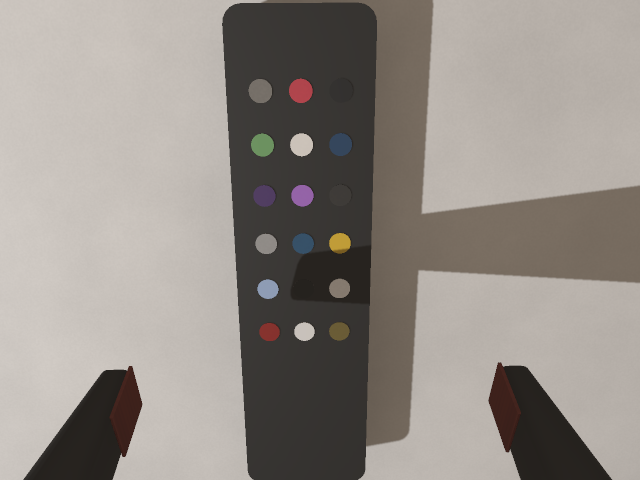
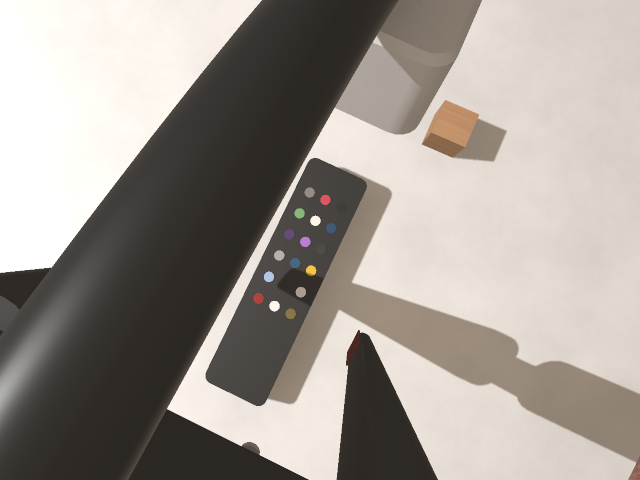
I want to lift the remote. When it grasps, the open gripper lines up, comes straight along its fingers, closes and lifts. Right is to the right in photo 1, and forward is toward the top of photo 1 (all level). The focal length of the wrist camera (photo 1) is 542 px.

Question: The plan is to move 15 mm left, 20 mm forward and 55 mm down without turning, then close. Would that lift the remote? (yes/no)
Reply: yes
